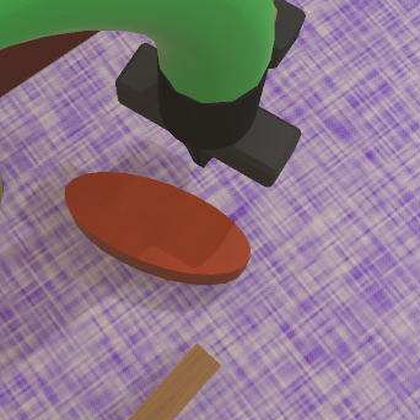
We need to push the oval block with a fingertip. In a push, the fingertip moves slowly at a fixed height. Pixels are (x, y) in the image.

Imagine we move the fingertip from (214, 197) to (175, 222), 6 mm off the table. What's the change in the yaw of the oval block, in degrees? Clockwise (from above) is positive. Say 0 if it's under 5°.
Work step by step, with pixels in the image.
In the image, it goes mostly left.
The center of mass is at (157, 229). Projected to the push's height, it's at (157, 234).
The push's line passes through the center of mass.
Pushing left, through the center of mass, slides it with almost no turn.
Answer: 0
